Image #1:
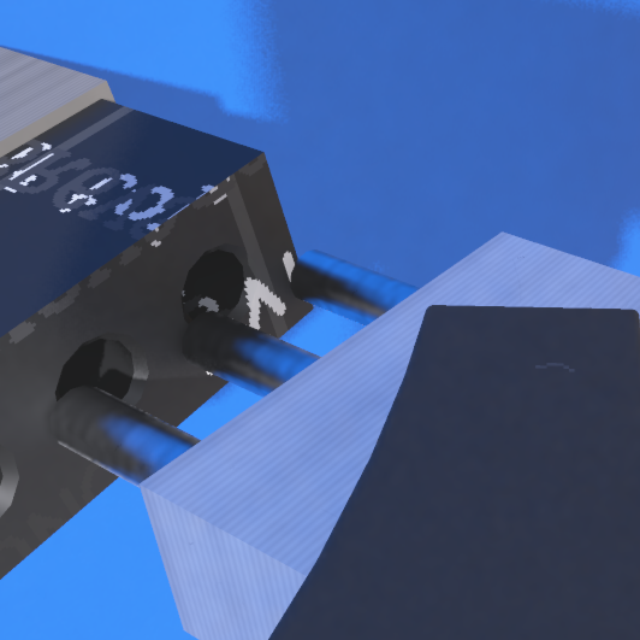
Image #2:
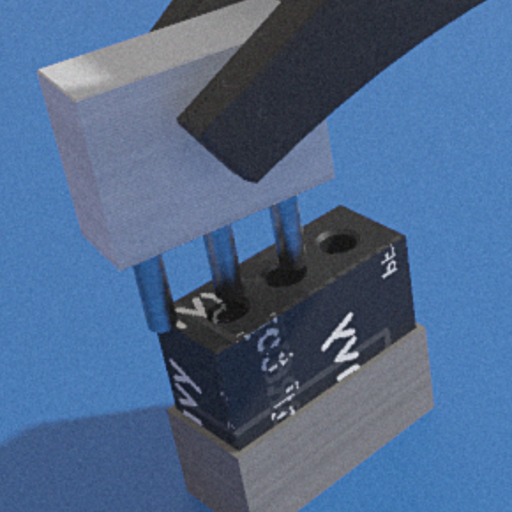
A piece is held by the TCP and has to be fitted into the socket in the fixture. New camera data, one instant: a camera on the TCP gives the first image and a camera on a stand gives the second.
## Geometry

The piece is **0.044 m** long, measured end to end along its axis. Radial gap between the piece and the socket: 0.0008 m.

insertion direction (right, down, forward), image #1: [-0.85, -0.32, 0.42]
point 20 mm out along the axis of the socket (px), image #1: [301, 481]
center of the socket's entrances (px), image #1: [103, 382]
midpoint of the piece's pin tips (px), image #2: [229, 292]
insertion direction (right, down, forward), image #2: [0.05, 0.83, 0.55]
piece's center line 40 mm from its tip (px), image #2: [183, 69]
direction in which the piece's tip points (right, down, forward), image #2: [0.05, 0.83, 0.55]
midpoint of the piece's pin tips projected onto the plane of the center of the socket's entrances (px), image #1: [204, 337]
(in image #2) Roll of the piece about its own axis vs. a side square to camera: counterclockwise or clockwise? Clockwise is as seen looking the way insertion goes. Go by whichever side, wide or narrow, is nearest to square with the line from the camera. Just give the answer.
counterclockwise
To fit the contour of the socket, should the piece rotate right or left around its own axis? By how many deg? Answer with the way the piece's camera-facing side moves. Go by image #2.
right, 9 degrees
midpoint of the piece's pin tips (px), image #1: [205, 338]
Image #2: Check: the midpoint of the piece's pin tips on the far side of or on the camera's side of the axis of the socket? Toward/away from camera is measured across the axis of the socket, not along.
camera's side
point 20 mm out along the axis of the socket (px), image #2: [265, 169]
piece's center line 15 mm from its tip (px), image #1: [344, 400]
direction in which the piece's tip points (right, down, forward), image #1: [-0.85, -0.32, 0.42]
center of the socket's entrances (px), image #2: [283, 273]
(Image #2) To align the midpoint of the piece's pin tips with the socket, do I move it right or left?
right
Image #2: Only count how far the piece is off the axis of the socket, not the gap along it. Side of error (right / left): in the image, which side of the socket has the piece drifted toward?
Left
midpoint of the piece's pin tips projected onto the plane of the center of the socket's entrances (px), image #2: [230, 293]
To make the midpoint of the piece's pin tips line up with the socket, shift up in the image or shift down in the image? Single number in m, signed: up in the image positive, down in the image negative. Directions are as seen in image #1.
-0.0064
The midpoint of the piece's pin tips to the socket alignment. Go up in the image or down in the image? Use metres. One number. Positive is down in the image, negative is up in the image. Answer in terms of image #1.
0.0064
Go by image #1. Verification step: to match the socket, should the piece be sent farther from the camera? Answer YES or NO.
NO
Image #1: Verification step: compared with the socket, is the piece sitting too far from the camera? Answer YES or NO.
YES
